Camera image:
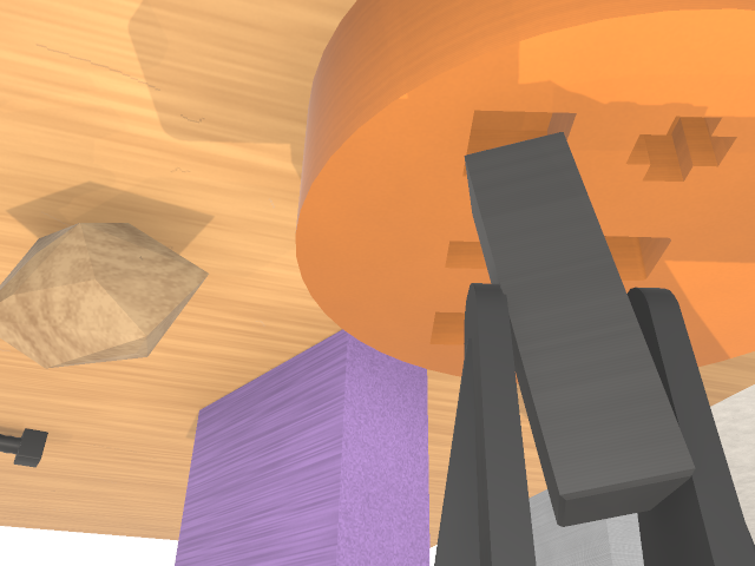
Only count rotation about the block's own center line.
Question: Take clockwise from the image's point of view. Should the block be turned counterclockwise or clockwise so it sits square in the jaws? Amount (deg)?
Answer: Clockwise, 12 deg

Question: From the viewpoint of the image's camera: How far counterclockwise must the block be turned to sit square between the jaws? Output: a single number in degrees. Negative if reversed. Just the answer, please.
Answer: -12
